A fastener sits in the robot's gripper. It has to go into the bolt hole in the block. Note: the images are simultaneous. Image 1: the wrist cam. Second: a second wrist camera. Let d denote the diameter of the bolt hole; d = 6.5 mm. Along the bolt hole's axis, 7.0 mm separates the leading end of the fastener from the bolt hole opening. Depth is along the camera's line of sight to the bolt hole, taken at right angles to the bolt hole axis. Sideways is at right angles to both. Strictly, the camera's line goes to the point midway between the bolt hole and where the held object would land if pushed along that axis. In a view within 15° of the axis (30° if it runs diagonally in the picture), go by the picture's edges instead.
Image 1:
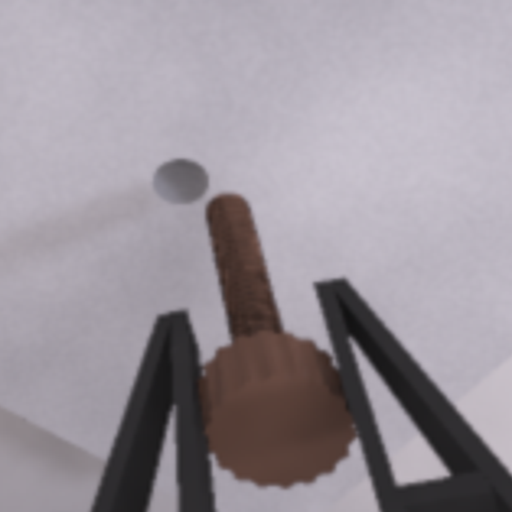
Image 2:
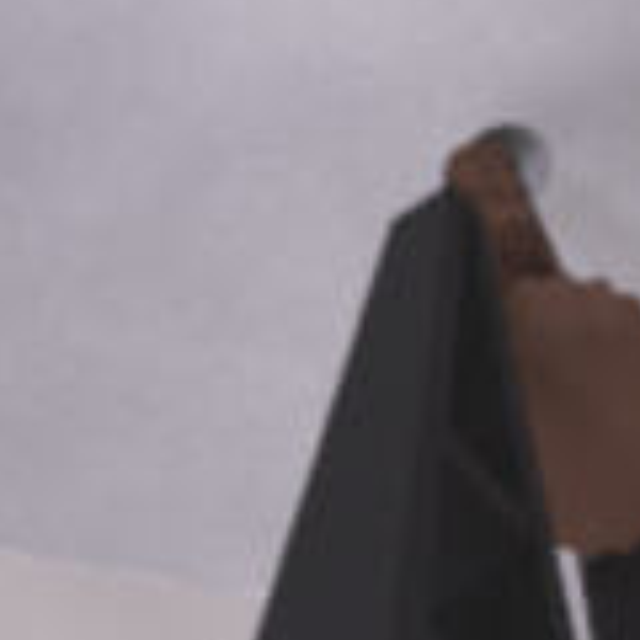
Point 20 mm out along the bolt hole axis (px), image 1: [199, 322]
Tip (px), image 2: [479, 174]
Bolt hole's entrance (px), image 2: [507, 168]
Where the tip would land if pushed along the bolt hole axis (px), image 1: [219, 167]
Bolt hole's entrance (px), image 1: [180, 182]
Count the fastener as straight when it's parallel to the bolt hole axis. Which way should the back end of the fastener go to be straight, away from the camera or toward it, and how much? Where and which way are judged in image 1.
Away from the camera, 2 degrees.
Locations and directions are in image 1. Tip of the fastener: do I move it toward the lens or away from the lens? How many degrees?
Toward the lens, 2°
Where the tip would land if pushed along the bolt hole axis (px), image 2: [456, 126]
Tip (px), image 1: [227, 210]
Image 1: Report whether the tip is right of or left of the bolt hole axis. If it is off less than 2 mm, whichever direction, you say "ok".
Right
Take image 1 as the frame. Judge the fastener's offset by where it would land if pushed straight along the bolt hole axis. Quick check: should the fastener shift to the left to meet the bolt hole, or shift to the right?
It should shift to the left.
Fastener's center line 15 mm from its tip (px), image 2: [530, 302]
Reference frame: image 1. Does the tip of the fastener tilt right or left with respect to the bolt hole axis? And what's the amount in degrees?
1 degree left
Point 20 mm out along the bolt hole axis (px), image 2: [594, 332]
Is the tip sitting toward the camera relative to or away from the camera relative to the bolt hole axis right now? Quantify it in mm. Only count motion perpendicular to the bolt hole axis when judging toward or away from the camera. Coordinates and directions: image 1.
1.4 mm toward
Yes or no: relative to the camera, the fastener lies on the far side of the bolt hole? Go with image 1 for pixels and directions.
No
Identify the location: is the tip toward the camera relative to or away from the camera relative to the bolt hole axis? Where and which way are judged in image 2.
Toward
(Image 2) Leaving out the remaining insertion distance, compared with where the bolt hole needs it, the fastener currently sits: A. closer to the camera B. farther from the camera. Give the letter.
A
